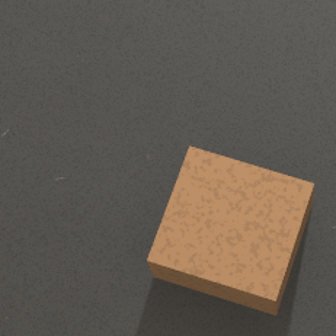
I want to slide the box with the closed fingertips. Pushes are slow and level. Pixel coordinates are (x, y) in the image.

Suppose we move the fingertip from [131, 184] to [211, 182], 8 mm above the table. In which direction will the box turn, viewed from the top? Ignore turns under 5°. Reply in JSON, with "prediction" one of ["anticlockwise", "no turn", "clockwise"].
{"prediction": "clockwise"}
